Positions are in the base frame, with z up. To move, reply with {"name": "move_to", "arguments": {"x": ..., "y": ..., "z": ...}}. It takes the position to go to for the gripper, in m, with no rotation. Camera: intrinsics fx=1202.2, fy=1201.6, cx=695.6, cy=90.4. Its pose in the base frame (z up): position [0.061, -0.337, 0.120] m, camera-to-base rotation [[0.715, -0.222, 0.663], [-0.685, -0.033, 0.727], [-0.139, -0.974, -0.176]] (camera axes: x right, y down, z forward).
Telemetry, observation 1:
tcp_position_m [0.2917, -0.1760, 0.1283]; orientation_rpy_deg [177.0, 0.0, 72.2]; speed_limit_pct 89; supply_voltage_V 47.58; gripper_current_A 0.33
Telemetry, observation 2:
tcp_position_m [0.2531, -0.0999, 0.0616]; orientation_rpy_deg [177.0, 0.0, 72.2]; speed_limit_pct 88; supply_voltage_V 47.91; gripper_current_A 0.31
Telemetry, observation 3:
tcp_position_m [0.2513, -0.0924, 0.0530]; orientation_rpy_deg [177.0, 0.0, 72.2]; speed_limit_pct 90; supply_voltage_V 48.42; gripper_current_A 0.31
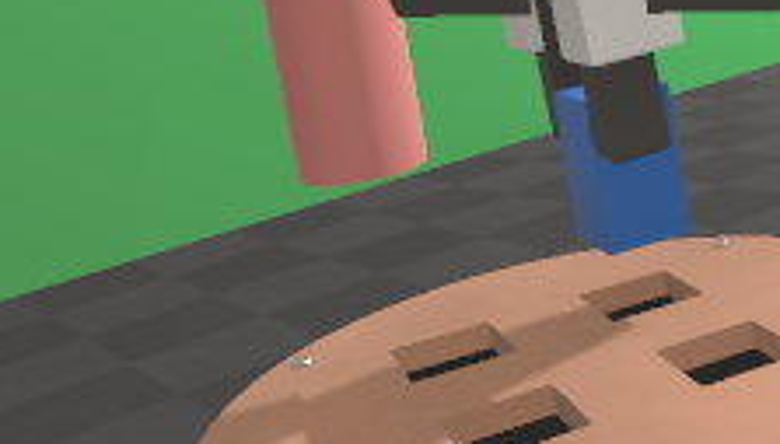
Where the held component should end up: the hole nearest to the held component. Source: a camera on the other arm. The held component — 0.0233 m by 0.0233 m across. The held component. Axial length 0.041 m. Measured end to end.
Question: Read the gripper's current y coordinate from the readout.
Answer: -0.0924
